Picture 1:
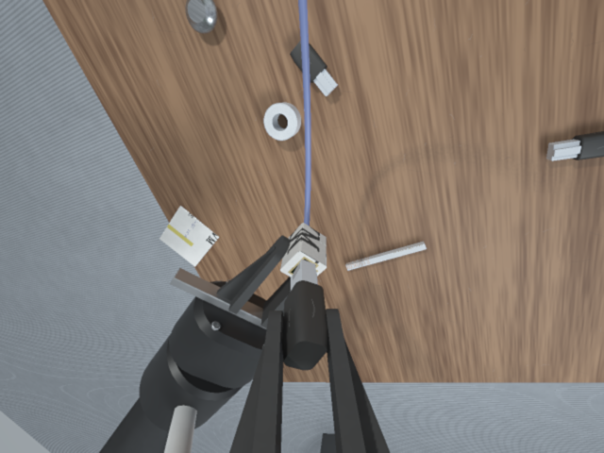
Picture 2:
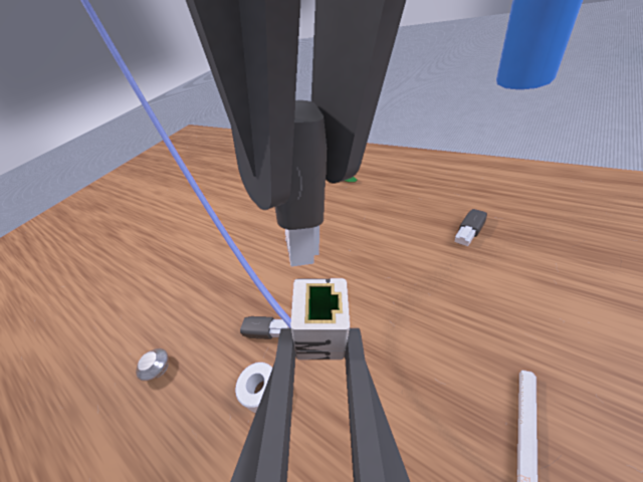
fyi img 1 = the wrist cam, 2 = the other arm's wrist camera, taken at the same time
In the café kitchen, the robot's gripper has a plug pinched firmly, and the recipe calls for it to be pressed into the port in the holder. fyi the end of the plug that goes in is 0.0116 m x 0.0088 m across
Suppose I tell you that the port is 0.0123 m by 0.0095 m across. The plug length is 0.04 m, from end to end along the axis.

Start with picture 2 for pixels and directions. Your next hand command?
Swing the plug's tail end 6° nearer to the camera, pivoting on its leading end. Twist it 12° clockwise, as seen from its tail end. Move the plug 6 mm to the right and 10 mm nearer to the camera. Then guide it straight in.
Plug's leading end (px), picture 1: (302,270)
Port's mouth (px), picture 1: (303,268)
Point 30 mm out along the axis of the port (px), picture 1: (298,320)
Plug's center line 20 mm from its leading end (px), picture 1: (303,305)
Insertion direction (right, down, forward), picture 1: [0.07, -0.59, 0.81]
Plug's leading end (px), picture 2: (299,252)
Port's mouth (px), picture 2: (320,302)
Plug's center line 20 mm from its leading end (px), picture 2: (297,194)
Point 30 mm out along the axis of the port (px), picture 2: (320,235)
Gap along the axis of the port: 13 mm
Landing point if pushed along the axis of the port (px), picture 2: (301,276)
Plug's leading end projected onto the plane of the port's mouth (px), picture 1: (304,251)
